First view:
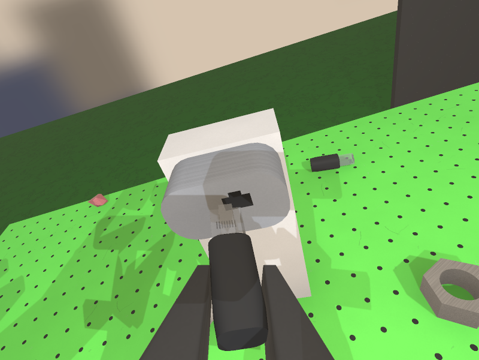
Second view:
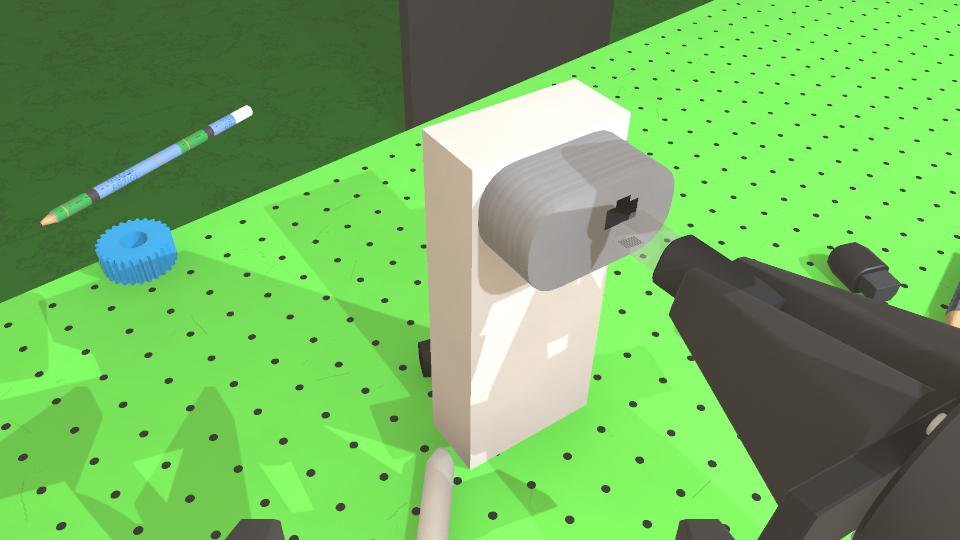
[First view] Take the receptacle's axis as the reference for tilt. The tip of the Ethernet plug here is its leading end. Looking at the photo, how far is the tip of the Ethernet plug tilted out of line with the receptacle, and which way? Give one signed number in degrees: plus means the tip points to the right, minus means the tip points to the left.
-8°

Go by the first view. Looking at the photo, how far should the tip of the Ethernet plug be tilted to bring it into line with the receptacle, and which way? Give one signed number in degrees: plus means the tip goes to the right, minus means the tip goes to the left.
8°

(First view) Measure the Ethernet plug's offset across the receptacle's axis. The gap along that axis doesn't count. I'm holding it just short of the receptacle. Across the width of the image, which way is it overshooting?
To the left.

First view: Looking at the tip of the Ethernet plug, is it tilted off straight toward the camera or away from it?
Toward

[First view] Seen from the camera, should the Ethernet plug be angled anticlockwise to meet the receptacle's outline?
Yes

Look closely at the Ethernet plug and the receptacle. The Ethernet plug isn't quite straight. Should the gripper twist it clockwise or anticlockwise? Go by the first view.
anticlockwise
